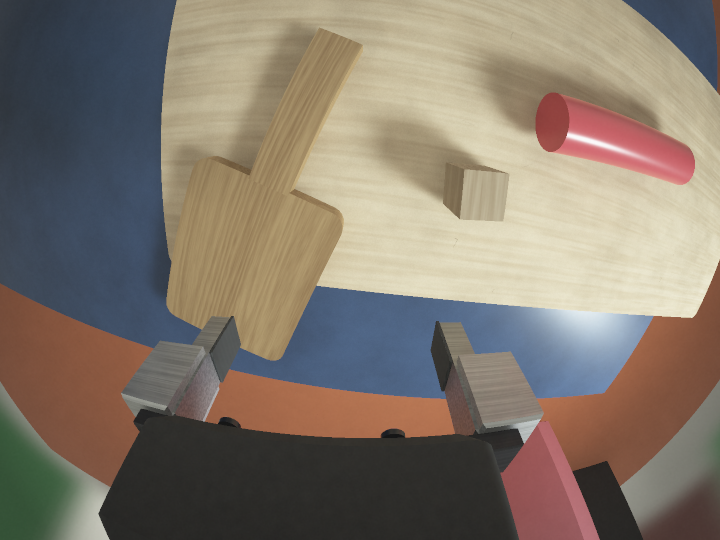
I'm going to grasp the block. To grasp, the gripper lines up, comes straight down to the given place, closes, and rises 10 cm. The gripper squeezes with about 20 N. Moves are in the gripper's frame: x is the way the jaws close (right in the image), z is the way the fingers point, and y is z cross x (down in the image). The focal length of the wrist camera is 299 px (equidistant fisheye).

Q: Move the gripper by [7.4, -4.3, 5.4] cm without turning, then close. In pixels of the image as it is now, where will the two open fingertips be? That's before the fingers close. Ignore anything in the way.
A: [415, 192] and [547, 203]

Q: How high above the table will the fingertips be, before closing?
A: 3.7 cm

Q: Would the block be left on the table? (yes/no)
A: yes
